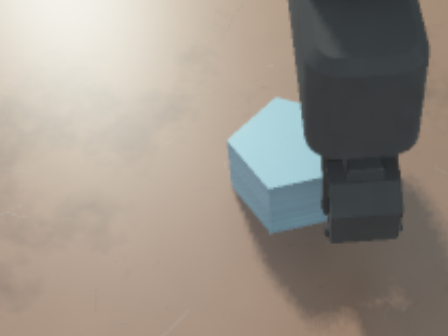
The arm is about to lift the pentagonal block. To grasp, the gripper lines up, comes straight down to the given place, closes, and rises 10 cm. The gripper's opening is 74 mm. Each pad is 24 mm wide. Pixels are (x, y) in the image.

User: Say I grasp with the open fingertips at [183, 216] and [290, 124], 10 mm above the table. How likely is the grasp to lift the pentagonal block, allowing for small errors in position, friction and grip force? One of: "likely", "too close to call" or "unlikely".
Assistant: too close to call
